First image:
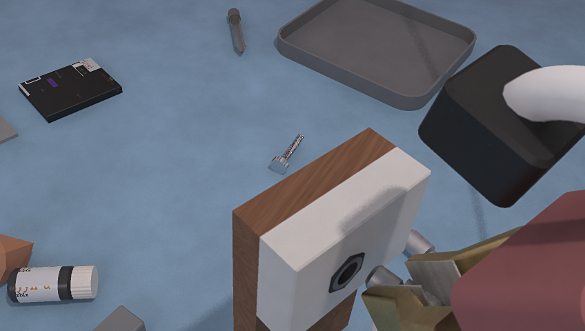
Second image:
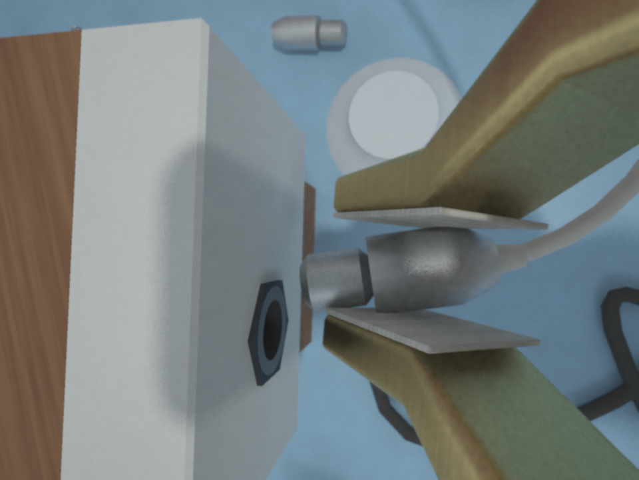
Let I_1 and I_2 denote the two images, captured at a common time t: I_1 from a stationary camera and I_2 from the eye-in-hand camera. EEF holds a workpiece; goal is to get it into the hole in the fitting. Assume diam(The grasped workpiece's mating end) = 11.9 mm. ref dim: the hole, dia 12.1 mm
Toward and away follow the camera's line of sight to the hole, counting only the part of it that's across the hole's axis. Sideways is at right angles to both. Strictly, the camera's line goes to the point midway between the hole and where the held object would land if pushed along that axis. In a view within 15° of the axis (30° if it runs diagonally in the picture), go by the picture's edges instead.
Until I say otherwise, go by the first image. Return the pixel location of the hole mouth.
(347,273)
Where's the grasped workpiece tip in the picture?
(370,274)
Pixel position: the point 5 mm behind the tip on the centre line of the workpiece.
(380,281)
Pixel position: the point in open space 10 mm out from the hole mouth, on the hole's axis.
(365,289)
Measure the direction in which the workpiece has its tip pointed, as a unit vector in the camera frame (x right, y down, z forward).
[-0.77, -0.54, 0.33]
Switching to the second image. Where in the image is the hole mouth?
(273,329)
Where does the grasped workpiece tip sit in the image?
(303,284)
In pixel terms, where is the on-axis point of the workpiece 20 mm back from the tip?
(400,271)
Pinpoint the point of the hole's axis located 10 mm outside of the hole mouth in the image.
(321,333)
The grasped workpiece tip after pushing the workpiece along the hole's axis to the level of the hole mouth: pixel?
(279,282)
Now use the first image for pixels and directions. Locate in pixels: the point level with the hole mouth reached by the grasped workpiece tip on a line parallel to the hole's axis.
(361,265)
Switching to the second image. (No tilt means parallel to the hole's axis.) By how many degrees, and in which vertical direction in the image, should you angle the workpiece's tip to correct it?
10° up
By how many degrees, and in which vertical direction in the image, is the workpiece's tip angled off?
10° down
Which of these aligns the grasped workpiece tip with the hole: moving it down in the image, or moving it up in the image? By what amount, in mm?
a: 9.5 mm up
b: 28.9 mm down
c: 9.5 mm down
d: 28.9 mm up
c
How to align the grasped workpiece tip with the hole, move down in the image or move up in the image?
down
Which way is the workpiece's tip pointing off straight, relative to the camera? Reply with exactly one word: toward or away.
toward
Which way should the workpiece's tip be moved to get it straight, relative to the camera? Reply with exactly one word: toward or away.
away
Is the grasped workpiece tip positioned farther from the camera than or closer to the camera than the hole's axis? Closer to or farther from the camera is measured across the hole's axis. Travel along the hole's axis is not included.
farther
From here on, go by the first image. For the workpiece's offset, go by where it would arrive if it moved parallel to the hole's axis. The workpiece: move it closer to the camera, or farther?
Closer
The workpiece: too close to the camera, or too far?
Too far
